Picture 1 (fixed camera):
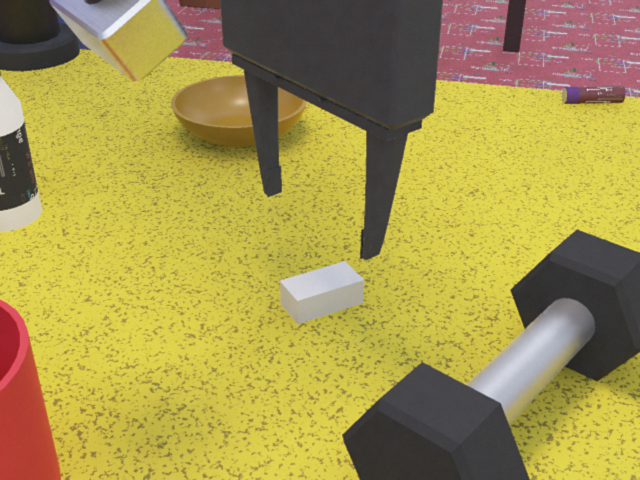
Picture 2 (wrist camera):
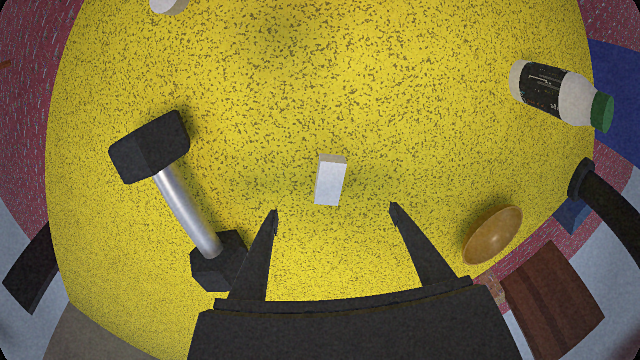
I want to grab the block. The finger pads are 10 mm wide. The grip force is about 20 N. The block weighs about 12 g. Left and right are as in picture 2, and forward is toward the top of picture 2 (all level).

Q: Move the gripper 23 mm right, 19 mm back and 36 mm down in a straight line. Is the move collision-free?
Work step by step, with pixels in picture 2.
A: Path of the gripper's tip: [334, 211] to [355, 201]
Height above the table: 53 mm to 16 mm
Nothing is in the way.
Answer: Yes.
